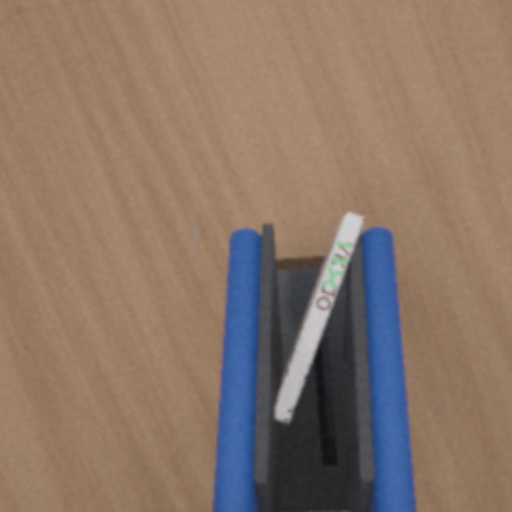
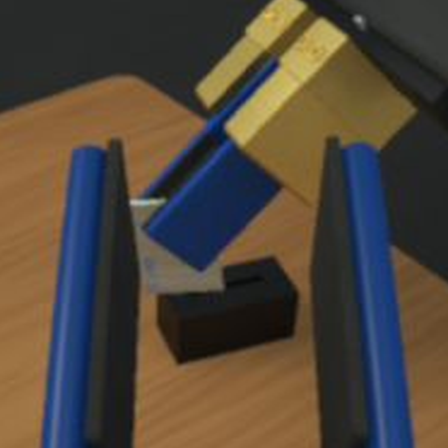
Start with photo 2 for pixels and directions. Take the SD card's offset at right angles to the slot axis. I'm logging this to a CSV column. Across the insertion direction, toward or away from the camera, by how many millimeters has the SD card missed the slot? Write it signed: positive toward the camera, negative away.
5.6

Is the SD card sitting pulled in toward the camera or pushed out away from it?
Pulled in toward the camera, 5.6 mm.

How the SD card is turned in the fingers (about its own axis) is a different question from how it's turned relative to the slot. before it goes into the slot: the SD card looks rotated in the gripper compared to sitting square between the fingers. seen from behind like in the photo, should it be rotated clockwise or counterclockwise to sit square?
counterclockwise

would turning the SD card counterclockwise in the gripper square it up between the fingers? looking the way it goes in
yes

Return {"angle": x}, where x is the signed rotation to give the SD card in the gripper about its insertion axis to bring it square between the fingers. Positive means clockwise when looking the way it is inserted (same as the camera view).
{"angle": -21}

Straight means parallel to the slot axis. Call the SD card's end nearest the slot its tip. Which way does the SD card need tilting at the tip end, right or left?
Left

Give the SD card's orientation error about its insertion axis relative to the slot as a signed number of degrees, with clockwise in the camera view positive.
24°

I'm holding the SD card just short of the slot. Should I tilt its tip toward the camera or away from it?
Away from the camera.

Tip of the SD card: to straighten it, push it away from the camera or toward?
Away

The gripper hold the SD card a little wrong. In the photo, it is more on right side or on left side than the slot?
Left side

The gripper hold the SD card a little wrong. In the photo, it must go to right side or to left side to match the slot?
Right side

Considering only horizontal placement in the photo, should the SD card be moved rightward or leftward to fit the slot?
It should be moved rightward.
